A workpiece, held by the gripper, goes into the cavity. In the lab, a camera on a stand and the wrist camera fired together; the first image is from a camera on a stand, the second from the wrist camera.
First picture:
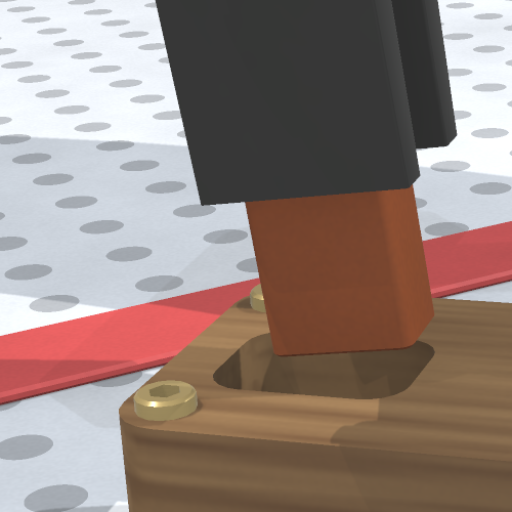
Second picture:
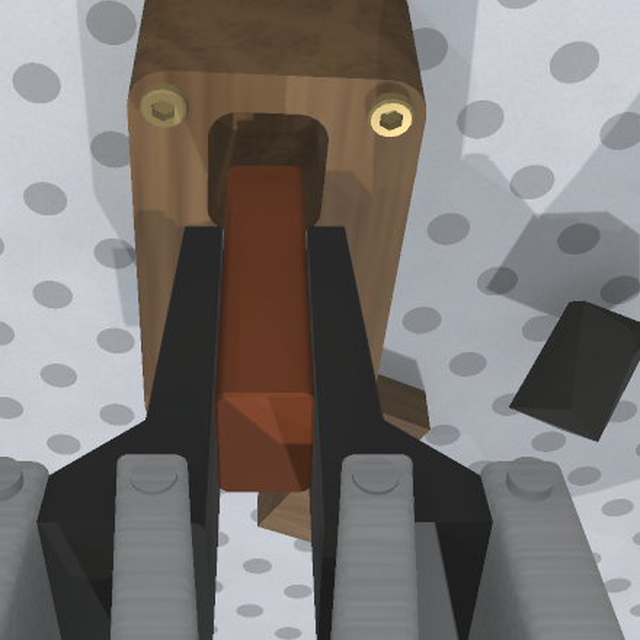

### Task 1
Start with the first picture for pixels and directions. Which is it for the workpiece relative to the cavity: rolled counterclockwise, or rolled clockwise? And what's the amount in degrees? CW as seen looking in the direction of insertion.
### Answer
3° counterclockwise
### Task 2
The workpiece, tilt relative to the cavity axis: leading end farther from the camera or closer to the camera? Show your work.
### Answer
If it were straight, the workpiece would be seen about 69° from end-on
It's seen about 71° from end-on
Its rear end leans 71 - 69 = 2° farther from the camera, so its leading end points closer to the camera
Answer: Closer
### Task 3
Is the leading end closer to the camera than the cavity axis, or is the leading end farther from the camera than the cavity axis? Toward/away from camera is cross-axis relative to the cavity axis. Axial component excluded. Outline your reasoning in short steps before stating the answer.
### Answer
The first picture: leading end at [355, 336], cavity at [325, 363]
The second picture: leading end at [264, 211], cavity at [266, 176]
Let g be the gap along the axis, d the offset away from the first picture's camera, and s the offset to the right in the first picture
s ≈ 3.7 mm
In the first picture it looks 2.9 mm out along the axis: 0.93 g + 0.38 d = 2.9
In the second picture it looks -0.2 mm across the axis (right is positive): 0.95 d + 0.33 s = -0.2
Solving: g = 3.7 mm, d = -1.5 mm
Answer: Closer
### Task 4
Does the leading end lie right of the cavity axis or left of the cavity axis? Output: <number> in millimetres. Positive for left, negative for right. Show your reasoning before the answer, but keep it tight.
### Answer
Leading end at [355, 336], cavity at [325, 363]
Gap along the axis ≈ 3.7 mm
Pushed straight in, it lands at [357, 366]
Its miss has a component of 32.0 px right
Scale that way ≈ 8.63 px/mm
Offset = 32.0 / 8.63 = 3.7 mm
Answer: -3.7
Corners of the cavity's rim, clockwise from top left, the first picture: [199, 386], [260, 328], [444, 341], [397, 402]
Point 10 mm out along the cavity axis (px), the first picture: [319, 282]
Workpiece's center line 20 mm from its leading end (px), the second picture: [264, 290]
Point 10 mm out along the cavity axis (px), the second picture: [265, 218]
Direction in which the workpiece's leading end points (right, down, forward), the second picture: [0.00, -0.62, 0.78]
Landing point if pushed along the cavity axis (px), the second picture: [264, 196]
